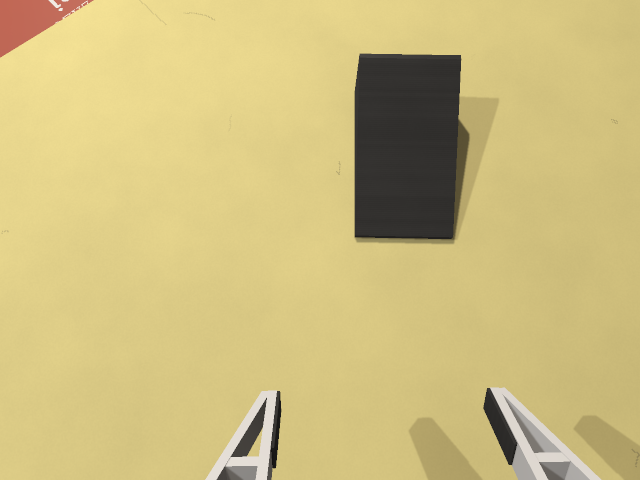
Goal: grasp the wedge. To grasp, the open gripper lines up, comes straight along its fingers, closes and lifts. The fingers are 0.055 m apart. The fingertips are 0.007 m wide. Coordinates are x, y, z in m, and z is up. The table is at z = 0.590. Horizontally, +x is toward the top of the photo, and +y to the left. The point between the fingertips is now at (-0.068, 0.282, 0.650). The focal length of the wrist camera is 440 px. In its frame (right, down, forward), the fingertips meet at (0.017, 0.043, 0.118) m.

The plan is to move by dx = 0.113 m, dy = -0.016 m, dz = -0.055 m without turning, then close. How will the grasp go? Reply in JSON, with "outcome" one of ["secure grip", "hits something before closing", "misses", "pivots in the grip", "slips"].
{"outcome": "secure grip"}
